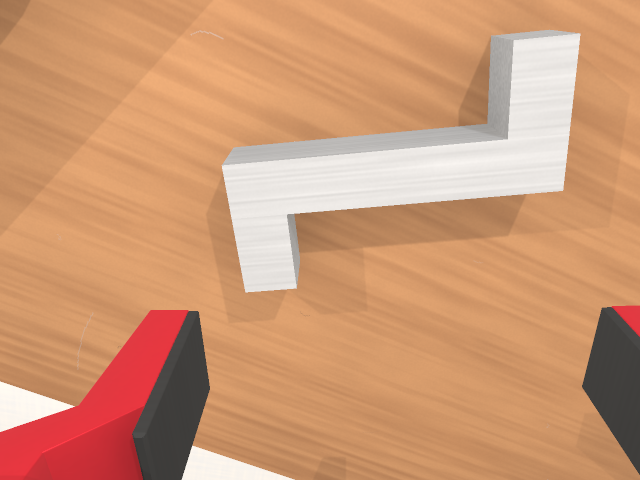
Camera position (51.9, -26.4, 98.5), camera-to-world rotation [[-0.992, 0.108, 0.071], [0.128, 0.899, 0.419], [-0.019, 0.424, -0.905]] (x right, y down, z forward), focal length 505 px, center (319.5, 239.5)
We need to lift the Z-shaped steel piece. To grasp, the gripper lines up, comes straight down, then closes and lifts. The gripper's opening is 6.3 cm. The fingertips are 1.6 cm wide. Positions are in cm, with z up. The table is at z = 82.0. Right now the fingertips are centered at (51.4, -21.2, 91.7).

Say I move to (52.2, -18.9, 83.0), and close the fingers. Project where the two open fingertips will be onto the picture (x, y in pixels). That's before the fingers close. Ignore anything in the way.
(255, 248) and (439, 245)

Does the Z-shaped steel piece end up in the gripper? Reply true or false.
false
